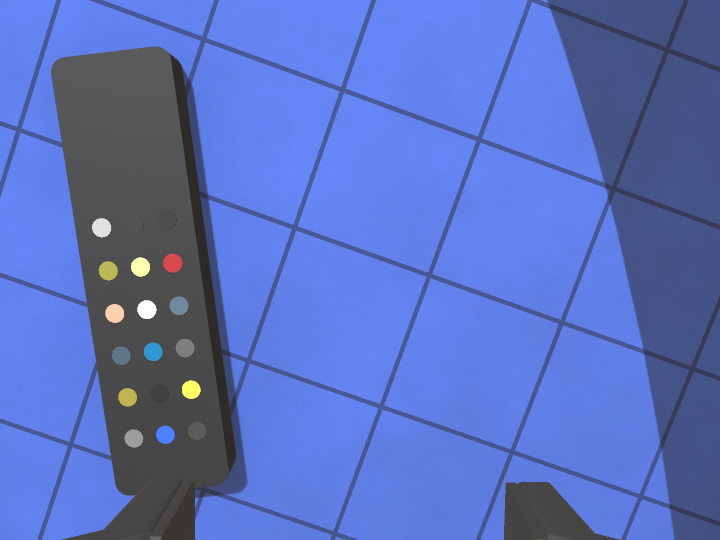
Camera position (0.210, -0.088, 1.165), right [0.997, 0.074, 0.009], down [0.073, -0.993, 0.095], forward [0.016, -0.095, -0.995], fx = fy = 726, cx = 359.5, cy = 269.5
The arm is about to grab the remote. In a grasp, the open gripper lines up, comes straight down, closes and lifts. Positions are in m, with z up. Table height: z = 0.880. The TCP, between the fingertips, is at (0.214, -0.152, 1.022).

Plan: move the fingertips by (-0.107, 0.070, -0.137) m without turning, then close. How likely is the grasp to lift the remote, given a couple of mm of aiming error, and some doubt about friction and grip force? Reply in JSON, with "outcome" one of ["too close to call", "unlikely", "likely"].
{"outcome": "unlikely"}

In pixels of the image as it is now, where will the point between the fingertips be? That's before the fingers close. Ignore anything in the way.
(86, 165)

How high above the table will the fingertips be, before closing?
0.005 m

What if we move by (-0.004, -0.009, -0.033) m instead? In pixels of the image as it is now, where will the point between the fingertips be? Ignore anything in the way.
(331, 495)

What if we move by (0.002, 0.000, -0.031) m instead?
(358, 465)

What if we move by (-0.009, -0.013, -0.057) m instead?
(315, 474)
